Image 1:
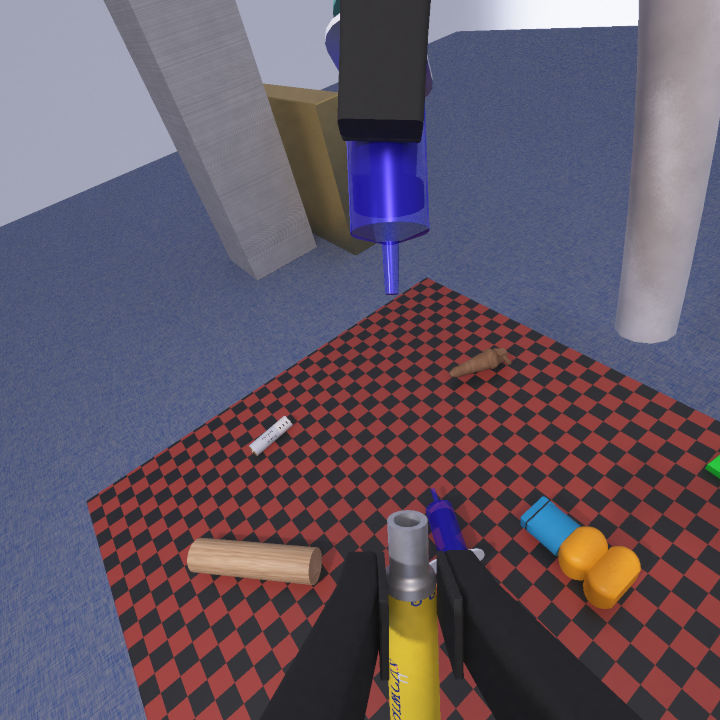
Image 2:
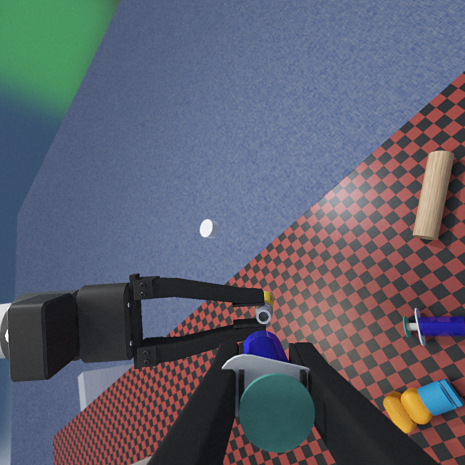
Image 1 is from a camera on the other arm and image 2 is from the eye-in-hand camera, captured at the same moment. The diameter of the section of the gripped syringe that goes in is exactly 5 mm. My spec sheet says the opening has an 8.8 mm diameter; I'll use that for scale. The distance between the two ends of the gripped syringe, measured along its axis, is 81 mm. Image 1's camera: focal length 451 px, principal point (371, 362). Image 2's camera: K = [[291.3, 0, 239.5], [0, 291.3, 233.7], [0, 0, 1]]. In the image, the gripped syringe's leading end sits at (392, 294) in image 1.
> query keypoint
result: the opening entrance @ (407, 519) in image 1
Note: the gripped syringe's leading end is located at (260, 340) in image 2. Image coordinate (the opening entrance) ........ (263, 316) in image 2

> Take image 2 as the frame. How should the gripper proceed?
Tilt the gripped syringe's tail end 7° to the left, pivoting on its leading end. Move the gripped syringe 1.7 mm toward the bottom of the picture. Then guide it straight in.

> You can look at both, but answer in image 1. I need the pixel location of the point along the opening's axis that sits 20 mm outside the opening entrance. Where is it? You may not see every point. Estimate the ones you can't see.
(404, 458)

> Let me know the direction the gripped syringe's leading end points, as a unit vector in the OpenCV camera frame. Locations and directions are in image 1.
[0.04, 1.00, 0.04]

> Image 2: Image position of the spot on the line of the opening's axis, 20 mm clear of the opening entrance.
(262, 322)

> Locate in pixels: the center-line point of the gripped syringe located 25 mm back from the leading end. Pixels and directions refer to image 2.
(263, 355)

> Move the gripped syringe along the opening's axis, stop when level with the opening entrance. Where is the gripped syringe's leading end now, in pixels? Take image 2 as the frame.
(264, 314)

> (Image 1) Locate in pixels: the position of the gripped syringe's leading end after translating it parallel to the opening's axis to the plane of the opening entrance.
(401, 519)

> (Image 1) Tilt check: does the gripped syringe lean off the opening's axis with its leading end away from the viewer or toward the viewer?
Toward

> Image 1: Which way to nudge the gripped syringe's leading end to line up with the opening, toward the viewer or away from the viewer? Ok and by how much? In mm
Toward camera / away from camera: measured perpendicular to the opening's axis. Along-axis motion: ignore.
0.5 mm toward
